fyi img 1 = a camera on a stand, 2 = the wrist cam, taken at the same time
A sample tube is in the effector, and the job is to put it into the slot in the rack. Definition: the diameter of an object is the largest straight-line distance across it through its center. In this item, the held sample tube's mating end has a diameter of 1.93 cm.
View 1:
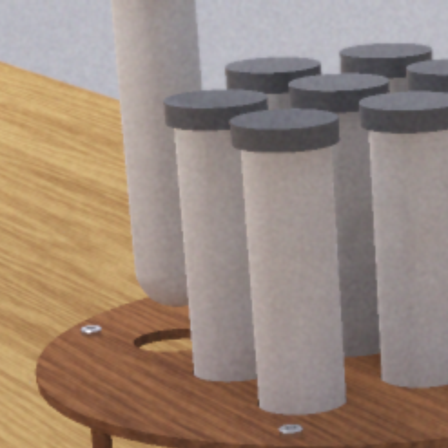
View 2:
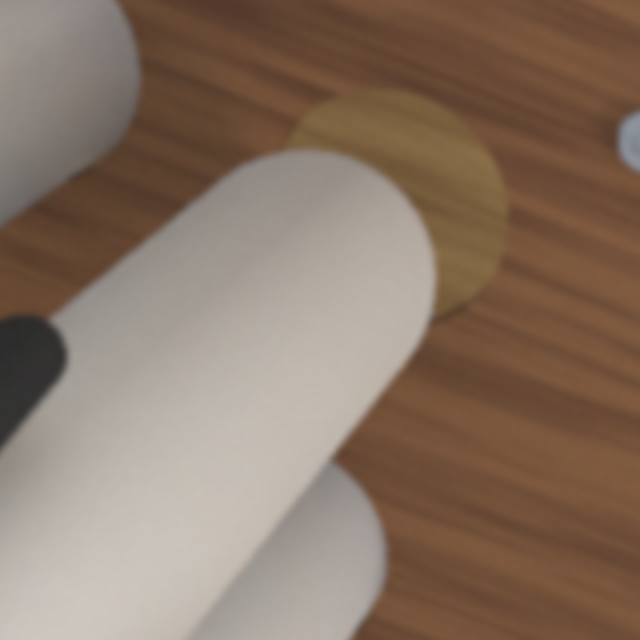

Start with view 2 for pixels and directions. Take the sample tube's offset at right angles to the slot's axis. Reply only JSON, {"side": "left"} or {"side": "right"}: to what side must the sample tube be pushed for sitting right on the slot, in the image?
{"side": "right"}
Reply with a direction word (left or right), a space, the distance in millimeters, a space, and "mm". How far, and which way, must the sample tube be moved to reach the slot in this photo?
right 2 mm
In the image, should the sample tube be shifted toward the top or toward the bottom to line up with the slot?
Toward the top
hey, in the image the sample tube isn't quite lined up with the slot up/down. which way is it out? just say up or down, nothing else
down
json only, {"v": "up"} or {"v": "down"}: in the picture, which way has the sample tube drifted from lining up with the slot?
{"v": "down"}
